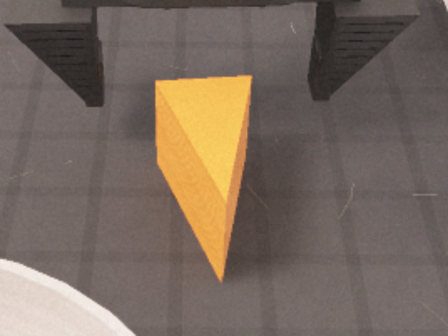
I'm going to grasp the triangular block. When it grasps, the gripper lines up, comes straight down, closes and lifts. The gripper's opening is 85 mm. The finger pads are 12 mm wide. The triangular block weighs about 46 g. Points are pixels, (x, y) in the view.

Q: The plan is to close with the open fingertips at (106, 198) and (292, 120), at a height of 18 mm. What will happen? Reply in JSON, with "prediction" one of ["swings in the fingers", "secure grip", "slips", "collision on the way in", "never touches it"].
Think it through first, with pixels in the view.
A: Way in: clear.
The fingers overlap it by 25 mm from their tips.
Width at the pads: 35 mm
Once gripped, the pads press on it about 15° from head-on.
Weight: about 46 g
Center of mass: (208, 157), 7 mm horizontally from the middle of where it's gripped
The pads can hold that.
Answer: {"prediction": "secure grip"}
